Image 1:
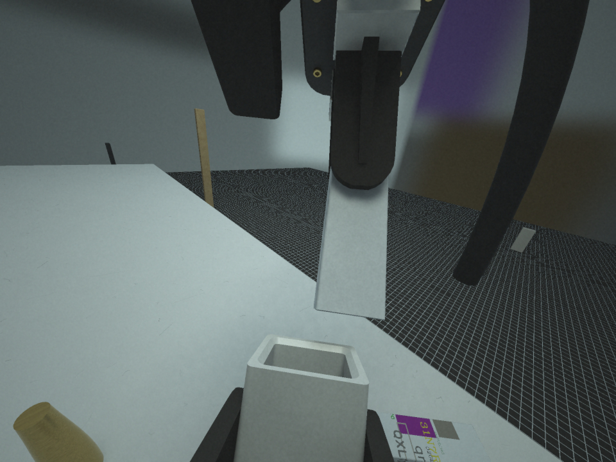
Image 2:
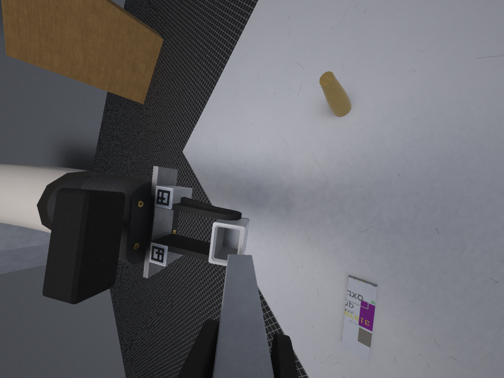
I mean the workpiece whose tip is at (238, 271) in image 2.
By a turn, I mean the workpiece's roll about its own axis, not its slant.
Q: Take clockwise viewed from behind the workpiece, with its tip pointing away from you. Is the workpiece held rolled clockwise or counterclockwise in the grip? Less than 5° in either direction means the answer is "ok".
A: ok

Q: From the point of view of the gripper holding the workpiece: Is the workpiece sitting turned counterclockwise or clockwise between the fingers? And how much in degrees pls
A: Counterclockwise, 3°
